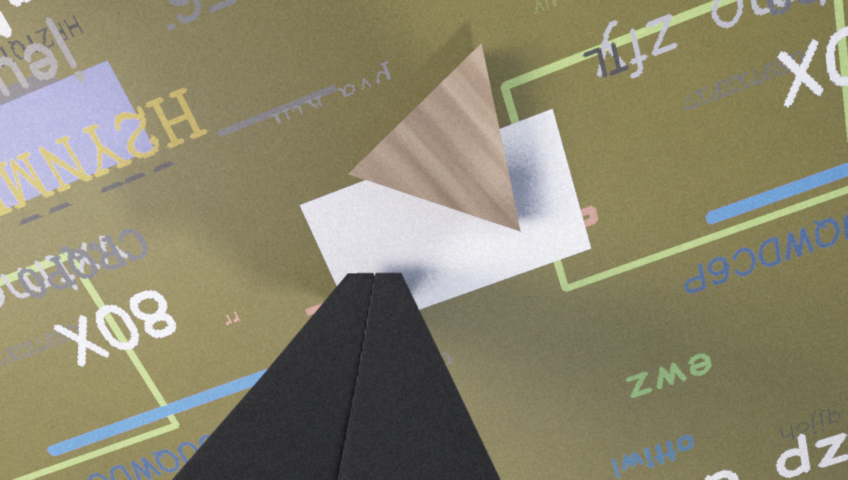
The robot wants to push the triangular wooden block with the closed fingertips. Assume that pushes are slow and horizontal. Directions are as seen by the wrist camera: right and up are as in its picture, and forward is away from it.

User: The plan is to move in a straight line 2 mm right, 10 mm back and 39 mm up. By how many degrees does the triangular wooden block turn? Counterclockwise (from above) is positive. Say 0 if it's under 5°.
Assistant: -42

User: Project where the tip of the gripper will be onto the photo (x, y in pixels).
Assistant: [380, 143]

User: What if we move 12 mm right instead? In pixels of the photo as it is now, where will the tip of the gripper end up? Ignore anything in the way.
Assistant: [420, 294]
